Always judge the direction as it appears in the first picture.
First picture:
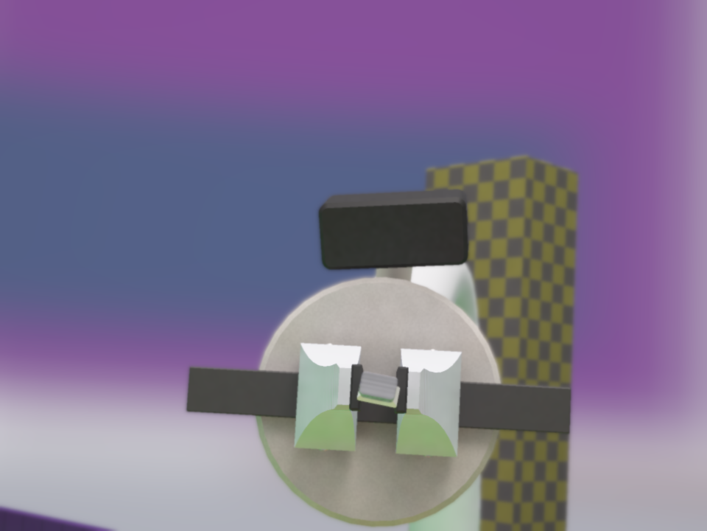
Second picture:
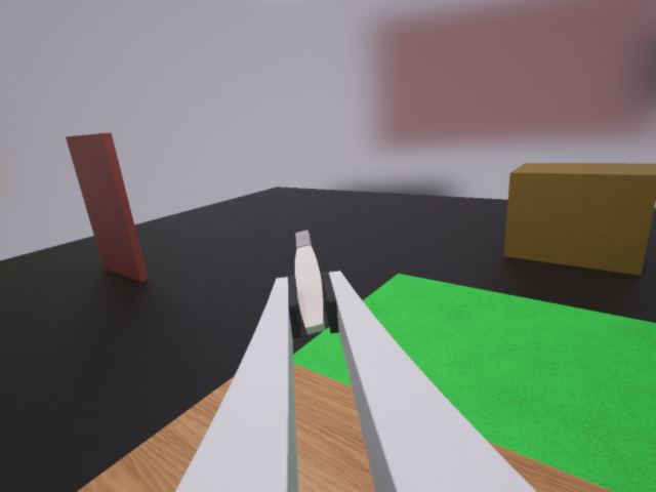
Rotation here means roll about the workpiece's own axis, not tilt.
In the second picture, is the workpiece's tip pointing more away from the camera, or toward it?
away
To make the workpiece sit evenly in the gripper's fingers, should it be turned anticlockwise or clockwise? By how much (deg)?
8.2 deg anticlockwise
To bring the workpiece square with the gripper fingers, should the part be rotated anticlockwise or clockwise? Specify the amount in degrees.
8.2 deg anticlockwise
